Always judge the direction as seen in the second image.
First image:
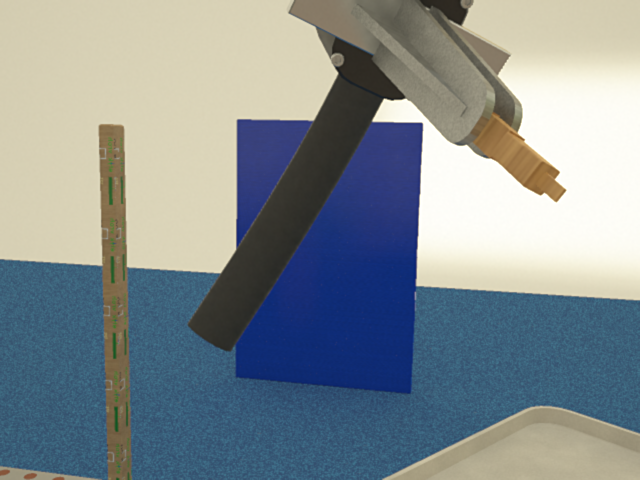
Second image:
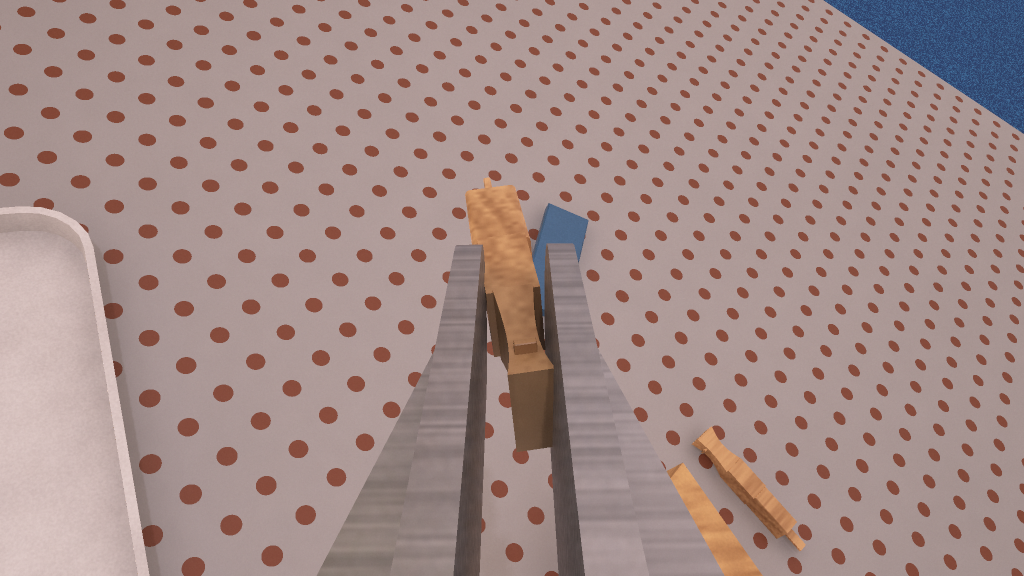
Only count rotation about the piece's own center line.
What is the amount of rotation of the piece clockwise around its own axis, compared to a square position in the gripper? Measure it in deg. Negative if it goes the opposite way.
-5
